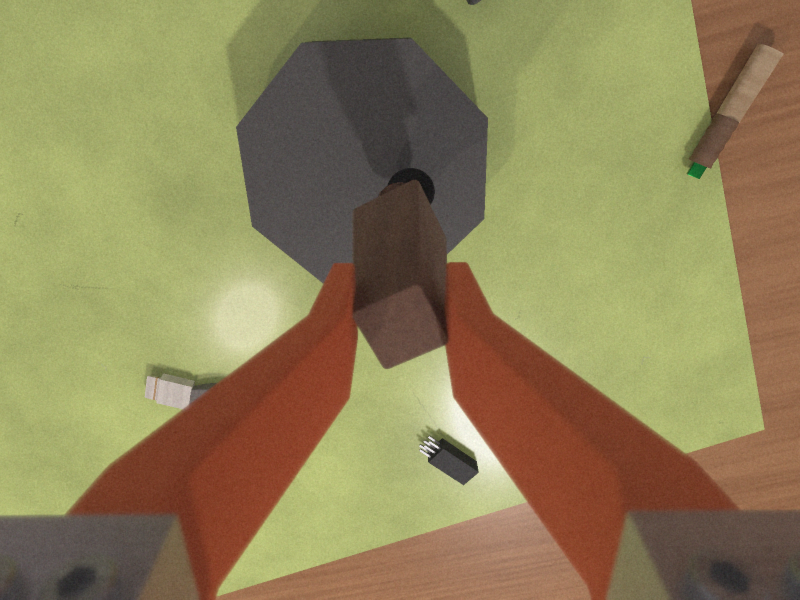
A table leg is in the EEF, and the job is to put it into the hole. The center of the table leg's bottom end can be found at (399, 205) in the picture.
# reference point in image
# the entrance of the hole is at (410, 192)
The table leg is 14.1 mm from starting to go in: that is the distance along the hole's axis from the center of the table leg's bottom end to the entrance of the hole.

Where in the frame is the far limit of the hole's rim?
(411, 215)
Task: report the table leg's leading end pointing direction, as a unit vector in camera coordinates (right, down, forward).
[0.00, -0.44, 0.90]
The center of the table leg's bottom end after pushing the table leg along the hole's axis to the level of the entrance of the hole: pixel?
(399, 193)
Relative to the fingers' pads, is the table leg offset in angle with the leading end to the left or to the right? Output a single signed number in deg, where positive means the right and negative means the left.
0
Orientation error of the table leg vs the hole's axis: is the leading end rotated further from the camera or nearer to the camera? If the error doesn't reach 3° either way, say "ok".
ok
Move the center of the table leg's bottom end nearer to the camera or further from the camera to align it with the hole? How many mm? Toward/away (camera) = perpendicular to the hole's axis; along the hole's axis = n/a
0 mm
